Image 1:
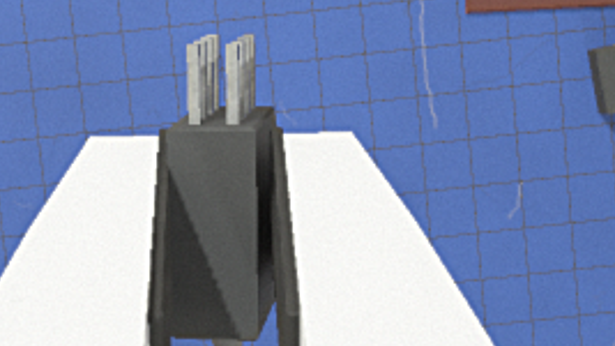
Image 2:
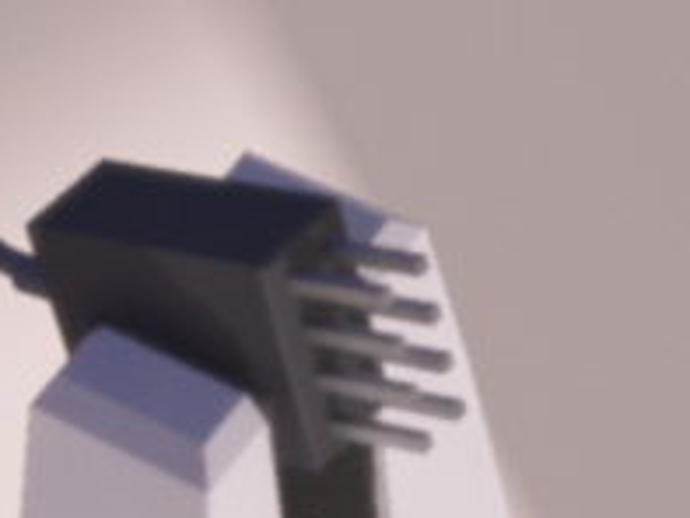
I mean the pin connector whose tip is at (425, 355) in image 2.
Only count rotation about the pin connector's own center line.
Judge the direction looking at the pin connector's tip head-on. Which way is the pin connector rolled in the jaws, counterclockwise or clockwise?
Clockwise

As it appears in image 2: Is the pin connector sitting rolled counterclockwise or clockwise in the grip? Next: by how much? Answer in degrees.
9 deg clockwise

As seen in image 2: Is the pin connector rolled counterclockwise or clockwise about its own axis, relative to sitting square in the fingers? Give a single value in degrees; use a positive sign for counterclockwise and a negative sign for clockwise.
-9

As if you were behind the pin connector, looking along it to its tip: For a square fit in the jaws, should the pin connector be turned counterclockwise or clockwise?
Clockwise
